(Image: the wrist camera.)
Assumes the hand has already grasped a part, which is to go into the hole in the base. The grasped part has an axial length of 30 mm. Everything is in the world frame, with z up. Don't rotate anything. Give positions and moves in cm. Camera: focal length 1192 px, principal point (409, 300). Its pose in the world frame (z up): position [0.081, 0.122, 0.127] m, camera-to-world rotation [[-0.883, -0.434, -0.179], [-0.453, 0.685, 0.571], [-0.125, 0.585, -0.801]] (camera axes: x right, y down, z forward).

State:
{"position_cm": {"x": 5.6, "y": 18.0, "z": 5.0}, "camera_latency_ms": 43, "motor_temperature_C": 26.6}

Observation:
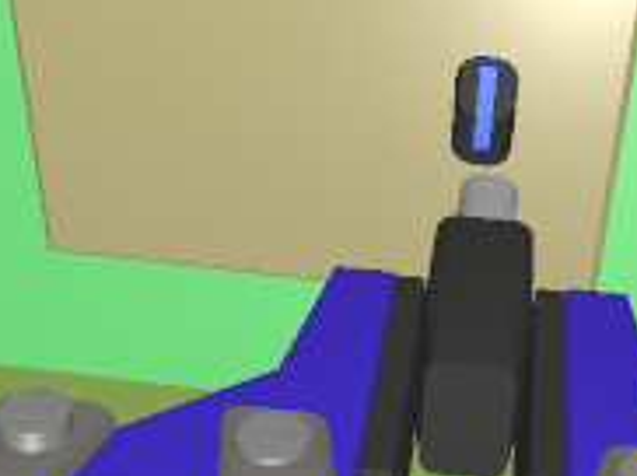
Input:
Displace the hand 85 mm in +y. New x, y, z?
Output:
{"x": 5.6, "y": 26.5, "z": 5.0}

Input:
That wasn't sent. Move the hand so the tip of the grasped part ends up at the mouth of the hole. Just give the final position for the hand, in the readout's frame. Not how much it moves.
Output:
{"x": 6.0, "y": 17.4, "z": 4.2}
